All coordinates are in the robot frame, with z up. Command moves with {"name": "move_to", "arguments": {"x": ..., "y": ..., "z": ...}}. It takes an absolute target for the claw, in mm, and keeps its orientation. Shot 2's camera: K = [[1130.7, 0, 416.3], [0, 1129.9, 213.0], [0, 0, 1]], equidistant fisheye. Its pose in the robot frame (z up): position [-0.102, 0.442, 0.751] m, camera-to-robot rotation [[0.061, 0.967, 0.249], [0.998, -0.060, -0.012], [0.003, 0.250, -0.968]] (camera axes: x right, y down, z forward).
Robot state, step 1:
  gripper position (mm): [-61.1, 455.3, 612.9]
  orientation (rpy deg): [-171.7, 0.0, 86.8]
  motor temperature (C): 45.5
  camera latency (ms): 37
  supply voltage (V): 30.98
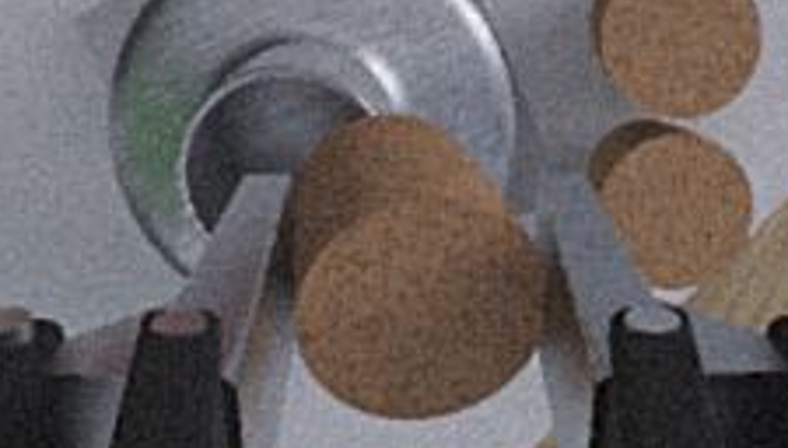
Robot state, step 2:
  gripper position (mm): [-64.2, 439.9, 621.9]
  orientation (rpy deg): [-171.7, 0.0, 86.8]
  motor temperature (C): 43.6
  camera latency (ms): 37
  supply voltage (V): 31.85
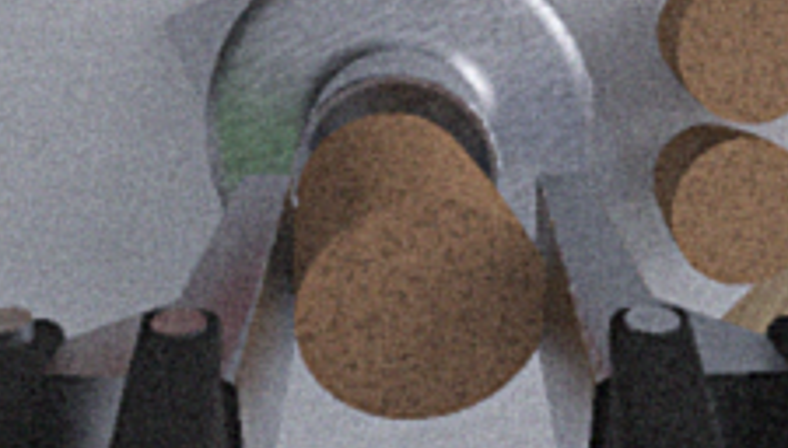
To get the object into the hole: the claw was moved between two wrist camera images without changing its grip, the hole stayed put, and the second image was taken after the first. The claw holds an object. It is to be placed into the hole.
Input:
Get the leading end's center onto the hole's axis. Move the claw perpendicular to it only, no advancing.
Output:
{"name": "move_to", "arguments": {"x": -63.1, "y": 440.9, "z": 621.9}}
